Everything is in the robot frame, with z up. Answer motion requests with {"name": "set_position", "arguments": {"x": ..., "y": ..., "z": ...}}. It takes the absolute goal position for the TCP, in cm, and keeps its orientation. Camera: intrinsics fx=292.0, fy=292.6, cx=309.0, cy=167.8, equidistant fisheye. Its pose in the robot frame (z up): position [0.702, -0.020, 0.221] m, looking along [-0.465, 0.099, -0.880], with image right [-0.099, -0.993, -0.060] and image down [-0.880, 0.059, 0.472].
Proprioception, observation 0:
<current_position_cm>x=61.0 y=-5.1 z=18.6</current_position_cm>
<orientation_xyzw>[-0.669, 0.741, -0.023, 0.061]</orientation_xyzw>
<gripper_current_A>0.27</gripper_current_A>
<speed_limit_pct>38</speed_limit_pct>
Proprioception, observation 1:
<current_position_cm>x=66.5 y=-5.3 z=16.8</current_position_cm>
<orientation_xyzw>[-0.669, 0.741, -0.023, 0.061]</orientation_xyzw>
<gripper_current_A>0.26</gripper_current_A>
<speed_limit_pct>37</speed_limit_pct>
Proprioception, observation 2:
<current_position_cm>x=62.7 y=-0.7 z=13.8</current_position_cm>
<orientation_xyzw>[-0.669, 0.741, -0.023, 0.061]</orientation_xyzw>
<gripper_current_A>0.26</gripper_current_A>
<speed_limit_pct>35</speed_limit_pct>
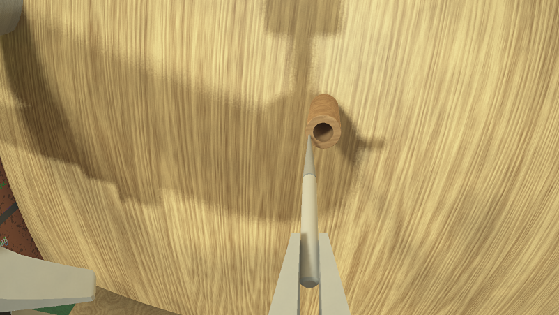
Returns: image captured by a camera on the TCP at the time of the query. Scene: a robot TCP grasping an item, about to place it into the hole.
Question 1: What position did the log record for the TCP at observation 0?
x=61.0 y=-5.1 z=18.6
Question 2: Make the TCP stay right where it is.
{"name": "set_position", "arguments": {"x": 62.7, "y": -0.7, "z": 13.8}}
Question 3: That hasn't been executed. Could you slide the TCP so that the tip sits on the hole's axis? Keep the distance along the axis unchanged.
{"name": "set_position", "arguments": {"x": 62.8, "y": -1.6, "z": 13.8}}
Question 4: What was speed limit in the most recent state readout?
35%
